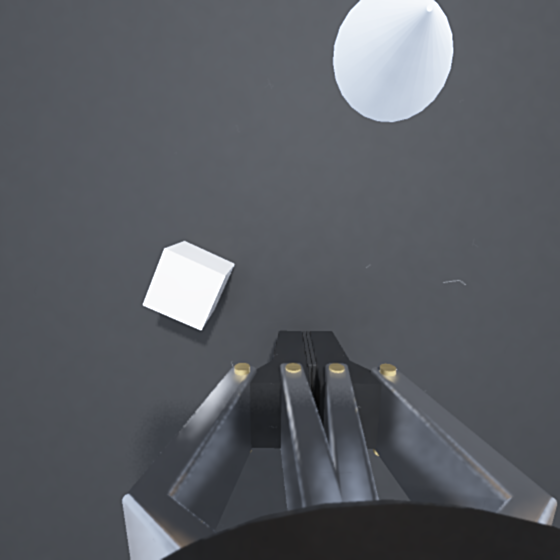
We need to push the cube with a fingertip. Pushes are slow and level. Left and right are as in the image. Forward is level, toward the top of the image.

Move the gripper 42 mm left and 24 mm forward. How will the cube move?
It slides, and turns clockwise by about 35° (seen from above).

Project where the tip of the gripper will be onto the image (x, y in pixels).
(200, 300)

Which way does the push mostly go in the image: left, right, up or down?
left

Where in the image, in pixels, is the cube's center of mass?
(192, 282)

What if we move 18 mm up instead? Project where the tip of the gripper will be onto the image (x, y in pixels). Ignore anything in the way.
(308, 379)
